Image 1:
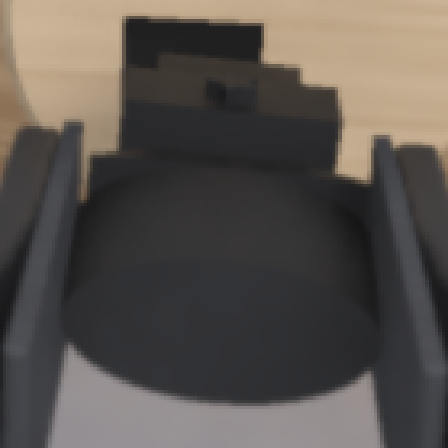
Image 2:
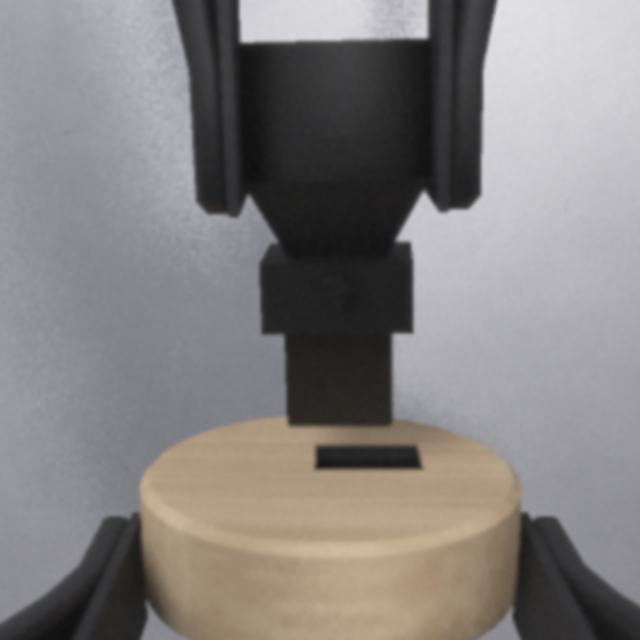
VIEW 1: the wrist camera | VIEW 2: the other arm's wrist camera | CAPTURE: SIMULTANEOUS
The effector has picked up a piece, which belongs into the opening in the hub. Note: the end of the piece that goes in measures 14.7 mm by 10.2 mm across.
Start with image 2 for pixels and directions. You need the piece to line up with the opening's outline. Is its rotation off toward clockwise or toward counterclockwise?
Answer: It's off toward clockwise.

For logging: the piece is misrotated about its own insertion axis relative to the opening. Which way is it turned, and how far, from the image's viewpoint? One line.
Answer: clockwise 3 degrees

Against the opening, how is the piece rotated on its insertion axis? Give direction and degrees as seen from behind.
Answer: Clockwise 3°

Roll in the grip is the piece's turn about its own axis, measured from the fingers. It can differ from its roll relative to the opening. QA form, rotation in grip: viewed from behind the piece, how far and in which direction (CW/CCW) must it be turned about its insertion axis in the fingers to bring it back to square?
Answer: 3° CCW

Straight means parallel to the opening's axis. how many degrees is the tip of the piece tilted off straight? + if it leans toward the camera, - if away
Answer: -2°

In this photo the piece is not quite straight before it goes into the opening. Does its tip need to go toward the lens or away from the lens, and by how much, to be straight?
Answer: Toward the lens, 2°

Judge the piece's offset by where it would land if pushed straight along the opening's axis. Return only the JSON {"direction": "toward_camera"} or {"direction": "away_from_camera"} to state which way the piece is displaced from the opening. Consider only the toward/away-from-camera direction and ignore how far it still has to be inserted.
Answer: {"direction": "away_from_camera"}

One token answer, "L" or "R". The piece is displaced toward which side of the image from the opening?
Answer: L

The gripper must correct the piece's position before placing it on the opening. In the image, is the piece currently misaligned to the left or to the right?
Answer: To the left
